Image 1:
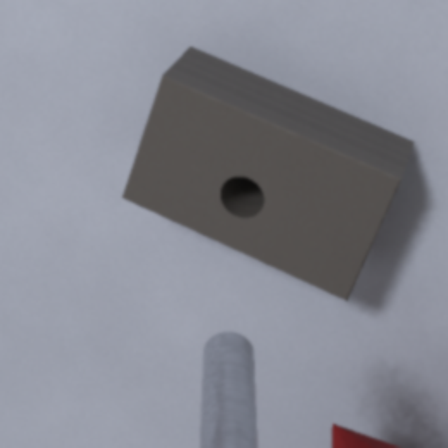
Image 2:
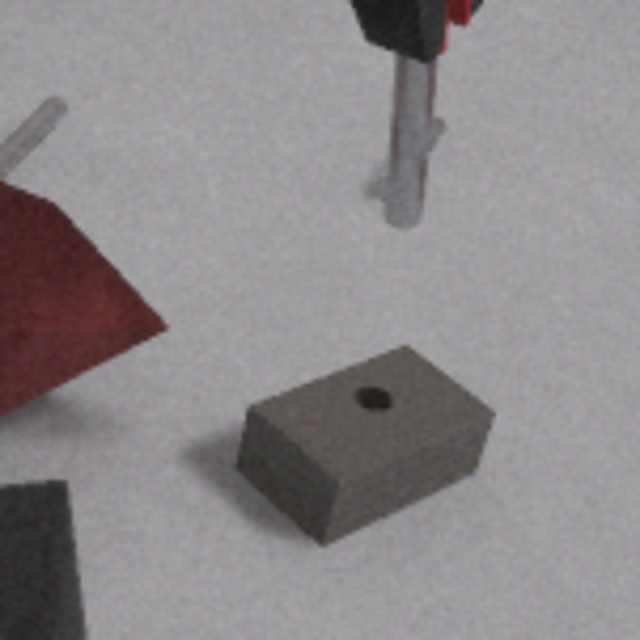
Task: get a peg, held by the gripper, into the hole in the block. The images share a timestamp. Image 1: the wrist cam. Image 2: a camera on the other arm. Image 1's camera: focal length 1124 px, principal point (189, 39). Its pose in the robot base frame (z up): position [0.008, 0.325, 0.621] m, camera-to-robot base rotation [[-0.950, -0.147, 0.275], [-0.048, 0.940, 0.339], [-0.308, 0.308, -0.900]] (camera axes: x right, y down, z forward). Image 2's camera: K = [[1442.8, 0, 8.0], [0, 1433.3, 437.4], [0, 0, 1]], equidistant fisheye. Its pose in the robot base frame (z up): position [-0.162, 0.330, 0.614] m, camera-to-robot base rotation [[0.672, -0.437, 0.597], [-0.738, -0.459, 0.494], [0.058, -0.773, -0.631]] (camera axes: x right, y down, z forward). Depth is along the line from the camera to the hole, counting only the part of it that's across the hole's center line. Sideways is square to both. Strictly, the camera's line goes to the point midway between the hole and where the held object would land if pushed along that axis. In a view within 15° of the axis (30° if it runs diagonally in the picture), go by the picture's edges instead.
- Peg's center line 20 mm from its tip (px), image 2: (411, 128)
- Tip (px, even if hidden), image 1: (228, 349)
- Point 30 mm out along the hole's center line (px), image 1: (187, 286)
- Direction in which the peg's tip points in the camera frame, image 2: [0.12, 0.62, 0.78]
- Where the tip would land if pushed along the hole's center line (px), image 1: (302, 202)
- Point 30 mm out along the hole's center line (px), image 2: (407, 267)
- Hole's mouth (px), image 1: (242, 197)
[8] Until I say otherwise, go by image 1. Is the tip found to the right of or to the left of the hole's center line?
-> Right
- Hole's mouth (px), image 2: (373, 398)
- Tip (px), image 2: (402, 219)
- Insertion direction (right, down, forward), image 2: [-0.06, 0.77, 0.63]
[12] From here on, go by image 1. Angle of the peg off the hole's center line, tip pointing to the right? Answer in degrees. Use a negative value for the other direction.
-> -15
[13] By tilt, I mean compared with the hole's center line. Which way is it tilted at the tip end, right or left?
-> left
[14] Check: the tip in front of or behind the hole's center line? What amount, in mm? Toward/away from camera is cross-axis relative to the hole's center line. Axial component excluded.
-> In front, 5.0 mm
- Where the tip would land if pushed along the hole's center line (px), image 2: (351, 425)
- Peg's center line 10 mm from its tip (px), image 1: (228, 397)
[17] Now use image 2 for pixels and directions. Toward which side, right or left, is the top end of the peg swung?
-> left
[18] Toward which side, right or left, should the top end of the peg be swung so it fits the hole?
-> right
